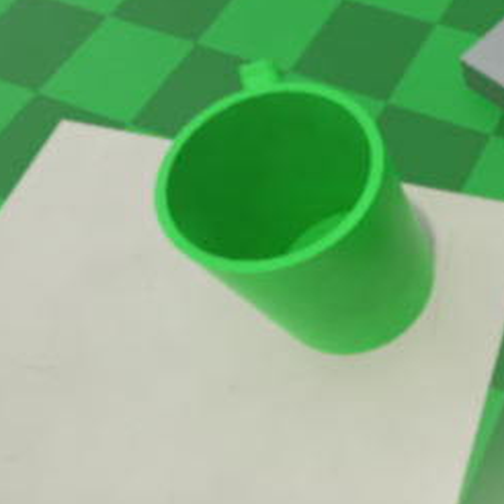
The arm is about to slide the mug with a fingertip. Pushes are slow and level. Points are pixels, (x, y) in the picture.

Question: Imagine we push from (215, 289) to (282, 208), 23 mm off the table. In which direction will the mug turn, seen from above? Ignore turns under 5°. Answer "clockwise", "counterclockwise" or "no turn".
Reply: clockwise
